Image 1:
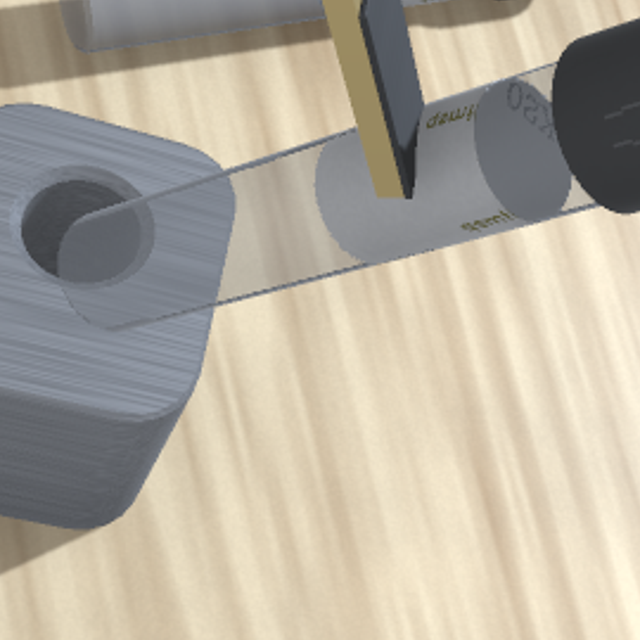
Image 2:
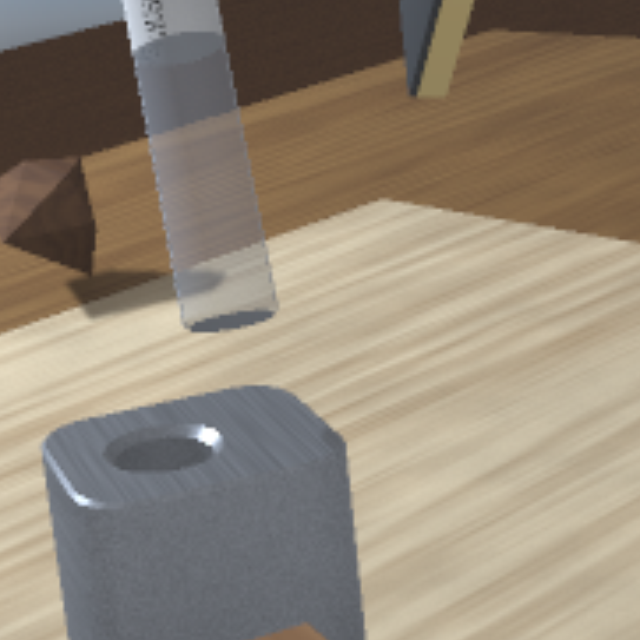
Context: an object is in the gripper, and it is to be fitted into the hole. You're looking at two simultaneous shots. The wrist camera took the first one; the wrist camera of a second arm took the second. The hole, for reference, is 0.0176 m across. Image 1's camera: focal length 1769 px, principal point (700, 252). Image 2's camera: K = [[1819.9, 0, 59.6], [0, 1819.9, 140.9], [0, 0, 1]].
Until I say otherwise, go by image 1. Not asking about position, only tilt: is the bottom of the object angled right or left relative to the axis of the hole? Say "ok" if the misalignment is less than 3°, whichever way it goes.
Left
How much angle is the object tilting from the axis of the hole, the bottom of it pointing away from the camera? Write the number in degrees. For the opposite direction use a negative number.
2
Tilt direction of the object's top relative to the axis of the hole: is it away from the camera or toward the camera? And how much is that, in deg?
Toward, 2°
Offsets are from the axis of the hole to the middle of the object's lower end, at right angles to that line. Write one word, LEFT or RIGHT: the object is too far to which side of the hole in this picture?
RIGHT
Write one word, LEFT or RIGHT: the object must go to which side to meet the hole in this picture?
LEFT
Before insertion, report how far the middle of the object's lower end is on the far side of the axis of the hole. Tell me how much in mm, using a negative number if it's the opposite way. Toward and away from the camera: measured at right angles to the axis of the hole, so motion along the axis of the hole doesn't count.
-15.8
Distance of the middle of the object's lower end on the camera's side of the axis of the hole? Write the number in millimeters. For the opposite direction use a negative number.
15.8
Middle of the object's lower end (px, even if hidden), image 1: (106, 272)
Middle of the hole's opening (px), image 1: (83, 226)
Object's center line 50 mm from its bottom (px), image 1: (357, 198)
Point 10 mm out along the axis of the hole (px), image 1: (93, 195)
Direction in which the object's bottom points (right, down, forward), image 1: [-0.81, 0.19, 0.56]
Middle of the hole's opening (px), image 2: (163, 447)
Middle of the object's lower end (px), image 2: (231, 321)
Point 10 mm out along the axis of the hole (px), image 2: (156, 393)
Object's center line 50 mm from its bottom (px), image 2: (180, 57)
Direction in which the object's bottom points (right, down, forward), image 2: [0.16, 0.94, -0.30]
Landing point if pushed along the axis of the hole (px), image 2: (243, 421)
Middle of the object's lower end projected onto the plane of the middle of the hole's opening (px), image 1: (86, 326)
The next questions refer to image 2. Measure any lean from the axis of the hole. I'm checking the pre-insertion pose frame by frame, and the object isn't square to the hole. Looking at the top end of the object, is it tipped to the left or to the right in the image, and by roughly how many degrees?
To the left, about 4°
